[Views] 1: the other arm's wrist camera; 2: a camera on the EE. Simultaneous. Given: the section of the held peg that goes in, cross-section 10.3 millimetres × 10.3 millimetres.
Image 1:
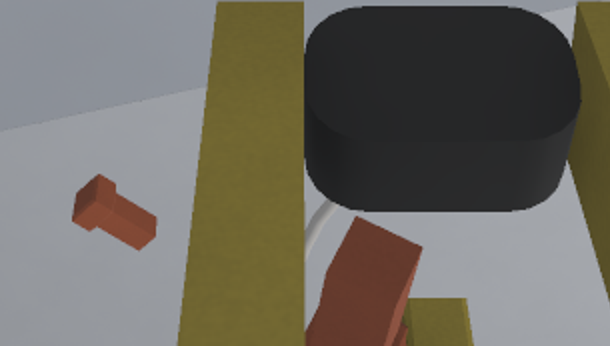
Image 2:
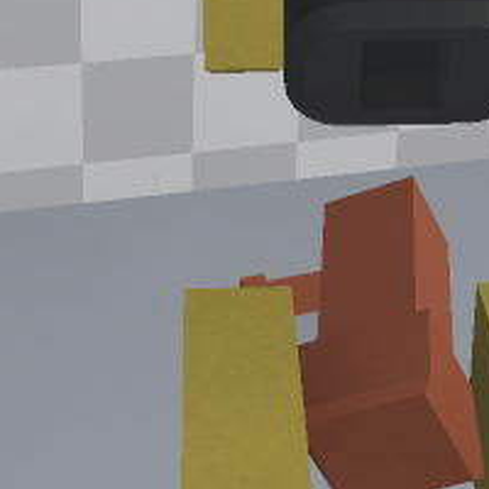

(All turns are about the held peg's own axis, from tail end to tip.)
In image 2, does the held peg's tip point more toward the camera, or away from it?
Away

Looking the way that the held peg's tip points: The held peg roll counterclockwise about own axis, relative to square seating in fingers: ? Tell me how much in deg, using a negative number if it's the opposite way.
+26
